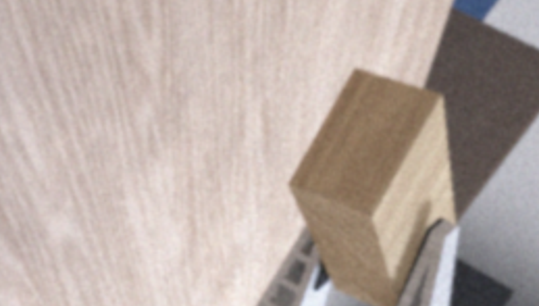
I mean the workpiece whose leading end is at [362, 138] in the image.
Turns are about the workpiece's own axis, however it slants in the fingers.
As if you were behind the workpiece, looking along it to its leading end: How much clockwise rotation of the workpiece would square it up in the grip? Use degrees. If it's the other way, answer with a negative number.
-7

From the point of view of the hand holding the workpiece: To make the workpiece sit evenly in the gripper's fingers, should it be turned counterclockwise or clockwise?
Counterclockwise

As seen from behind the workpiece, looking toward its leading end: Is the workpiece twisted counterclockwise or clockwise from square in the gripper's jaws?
Clockwise

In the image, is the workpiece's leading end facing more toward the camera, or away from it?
Toward

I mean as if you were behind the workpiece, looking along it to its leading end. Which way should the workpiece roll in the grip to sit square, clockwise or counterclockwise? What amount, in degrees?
7° counterclockwise
